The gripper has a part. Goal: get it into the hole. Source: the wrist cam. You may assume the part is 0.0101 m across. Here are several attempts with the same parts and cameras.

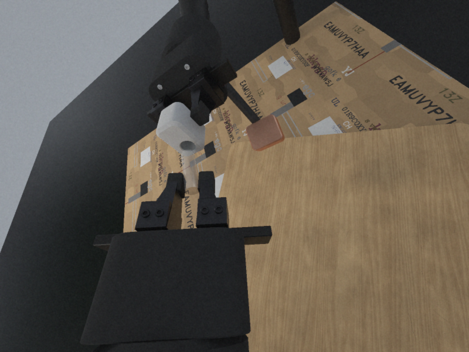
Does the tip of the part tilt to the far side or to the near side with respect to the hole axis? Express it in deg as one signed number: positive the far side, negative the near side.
+4
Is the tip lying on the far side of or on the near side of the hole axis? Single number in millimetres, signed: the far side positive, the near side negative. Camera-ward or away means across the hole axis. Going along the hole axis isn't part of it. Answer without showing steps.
0
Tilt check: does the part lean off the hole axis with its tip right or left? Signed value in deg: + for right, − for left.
-10
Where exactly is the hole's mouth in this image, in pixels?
(187, 146)
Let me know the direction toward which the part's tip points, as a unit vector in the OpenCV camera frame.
[-0.23, -0.79, 0.57]

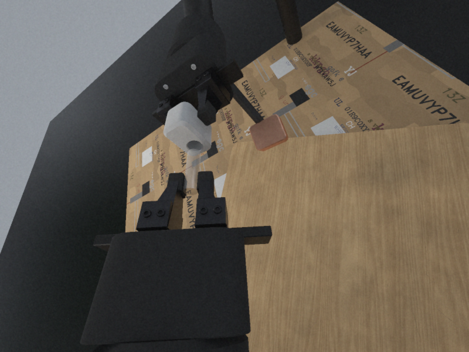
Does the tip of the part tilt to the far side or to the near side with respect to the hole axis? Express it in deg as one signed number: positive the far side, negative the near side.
0
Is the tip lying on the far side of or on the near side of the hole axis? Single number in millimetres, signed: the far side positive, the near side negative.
0
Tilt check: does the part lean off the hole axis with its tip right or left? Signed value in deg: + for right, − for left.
0
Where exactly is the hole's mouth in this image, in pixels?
(194, 146)
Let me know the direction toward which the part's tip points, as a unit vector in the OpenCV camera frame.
[-0.04, -0.83, 0.56]

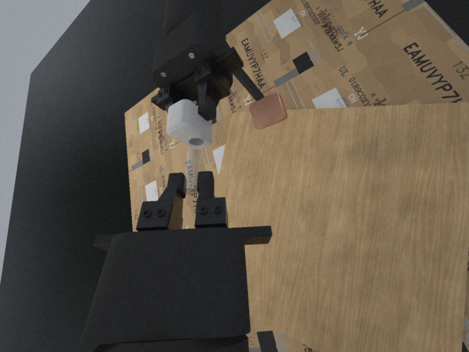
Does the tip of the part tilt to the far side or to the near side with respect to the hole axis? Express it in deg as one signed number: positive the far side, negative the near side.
+12
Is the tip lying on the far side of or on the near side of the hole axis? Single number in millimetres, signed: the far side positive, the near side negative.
-7
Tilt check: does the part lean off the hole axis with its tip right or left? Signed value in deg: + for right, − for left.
+2
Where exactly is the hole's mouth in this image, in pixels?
(196, 142)
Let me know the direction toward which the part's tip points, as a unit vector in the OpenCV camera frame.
[-0.04, -0.83, 0.56]

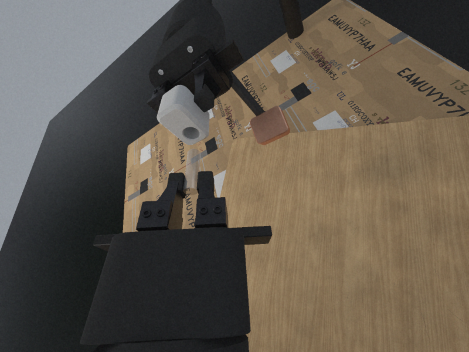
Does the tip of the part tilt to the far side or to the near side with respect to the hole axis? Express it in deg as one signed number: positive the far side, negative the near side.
0
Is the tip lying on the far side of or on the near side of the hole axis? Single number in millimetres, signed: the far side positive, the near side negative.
+13
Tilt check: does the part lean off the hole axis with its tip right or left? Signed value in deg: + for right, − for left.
0
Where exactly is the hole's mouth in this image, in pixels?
(191, 133)
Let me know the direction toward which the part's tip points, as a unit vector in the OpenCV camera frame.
[-0.04, -0.83, 0.56]

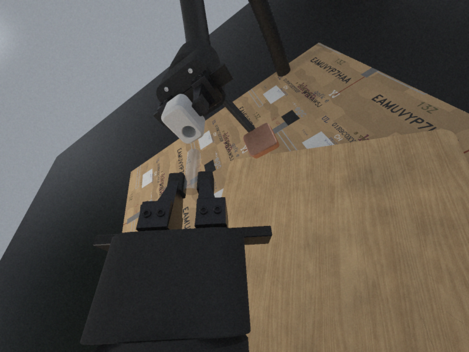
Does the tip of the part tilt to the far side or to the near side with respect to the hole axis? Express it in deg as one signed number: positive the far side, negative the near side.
-10
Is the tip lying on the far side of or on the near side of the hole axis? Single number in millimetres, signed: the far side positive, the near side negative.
-3
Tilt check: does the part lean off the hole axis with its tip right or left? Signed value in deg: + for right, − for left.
-3
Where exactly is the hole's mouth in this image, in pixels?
(189, 132)
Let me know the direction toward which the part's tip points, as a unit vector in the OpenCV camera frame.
[-0.04, -0.83, 0.56]

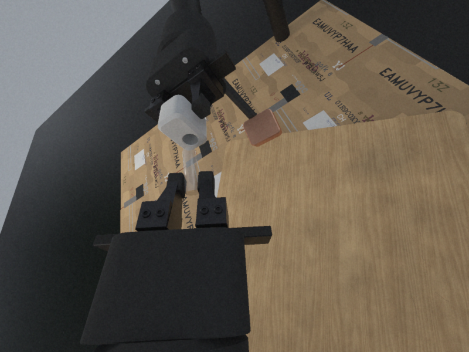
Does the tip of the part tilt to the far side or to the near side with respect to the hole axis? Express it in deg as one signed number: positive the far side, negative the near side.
-8
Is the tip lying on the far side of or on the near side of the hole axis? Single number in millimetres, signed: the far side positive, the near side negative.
+1
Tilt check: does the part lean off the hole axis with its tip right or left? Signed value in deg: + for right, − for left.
-6
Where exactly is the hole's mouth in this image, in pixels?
(190, 140)
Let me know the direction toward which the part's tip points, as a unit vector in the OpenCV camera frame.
[-0.17, -0.89, 0.42]

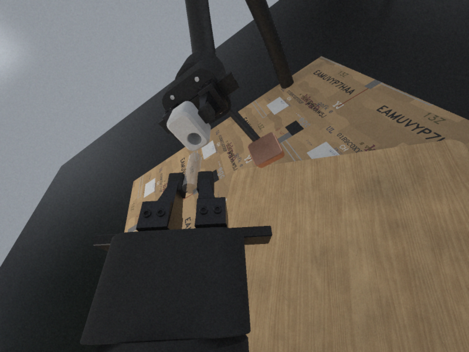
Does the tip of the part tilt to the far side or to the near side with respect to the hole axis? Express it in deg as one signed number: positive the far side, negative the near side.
0
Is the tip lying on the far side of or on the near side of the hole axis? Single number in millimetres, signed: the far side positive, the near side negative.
+3
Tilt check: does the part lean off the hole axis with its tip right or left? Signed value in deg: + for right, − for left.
0
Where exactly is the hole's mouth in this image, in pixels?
(194, 139)
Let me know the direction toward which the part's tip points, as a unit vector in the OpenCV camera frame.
[-0.04, -0.68, 0.74]

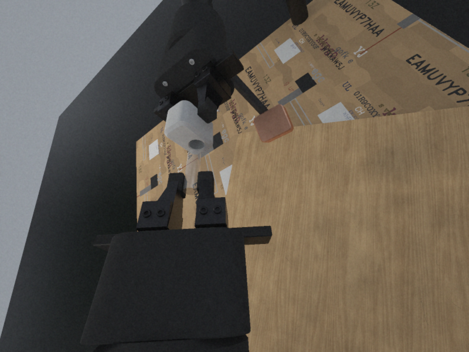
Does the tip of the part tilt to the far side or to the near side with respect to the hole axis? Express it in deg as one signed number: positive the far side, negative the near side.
+4
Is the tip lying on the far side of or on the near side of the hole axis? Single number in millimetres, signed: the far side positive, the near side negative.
+1
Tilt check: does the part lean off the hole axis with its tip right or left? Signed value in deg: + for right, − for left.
+2
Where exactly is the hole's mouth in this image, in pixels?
(196, 145)
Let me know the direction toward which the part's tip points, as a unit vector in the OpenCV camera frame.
[-0.04, -0.82, 0.57]
